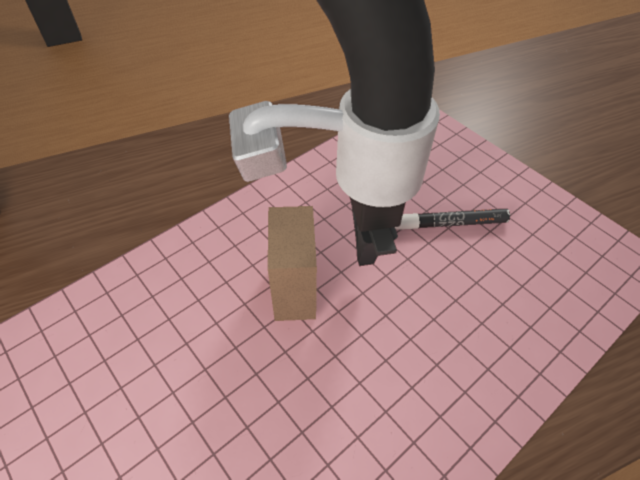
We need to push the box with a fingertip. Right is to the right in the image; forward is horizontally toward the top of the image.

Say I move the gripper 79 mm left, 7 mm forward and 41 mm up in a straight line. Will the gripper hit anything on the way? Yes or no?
Yes
